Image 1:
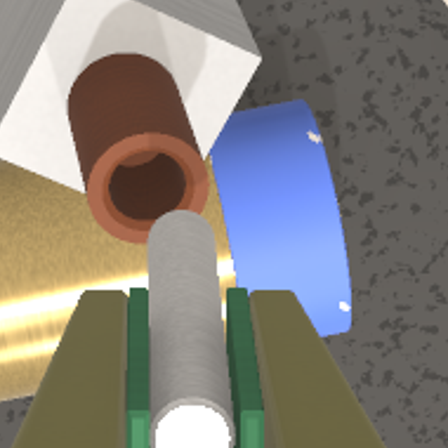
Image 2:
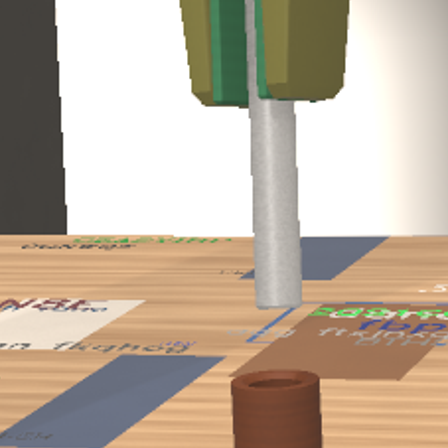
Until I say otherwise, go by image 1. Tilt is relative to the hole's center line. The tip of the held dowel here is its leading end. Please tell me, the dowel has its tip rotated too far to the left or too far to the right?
Too far to the right.
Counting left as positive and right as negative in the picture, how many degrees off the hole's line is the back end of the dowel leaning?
4°
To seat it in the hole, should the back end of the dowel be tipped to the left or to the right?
right
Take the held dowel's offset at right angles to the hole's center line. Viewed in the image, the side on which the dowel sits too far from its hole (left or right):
Right
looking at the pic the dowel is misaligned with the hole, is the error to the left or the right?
to the right
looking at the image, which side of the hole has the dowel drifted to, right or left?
right
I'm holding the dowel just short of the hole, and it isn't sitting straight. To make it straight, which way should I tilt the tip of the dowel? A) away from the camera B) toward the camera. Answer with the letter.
B
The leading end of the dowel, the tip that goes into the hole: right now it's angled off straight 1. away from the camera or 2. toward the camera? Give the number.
1
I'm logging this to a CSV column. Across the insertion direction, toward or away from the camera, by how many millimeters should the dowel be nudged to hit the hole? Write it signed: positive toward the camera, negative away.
1
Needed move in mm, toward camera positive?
1 mm
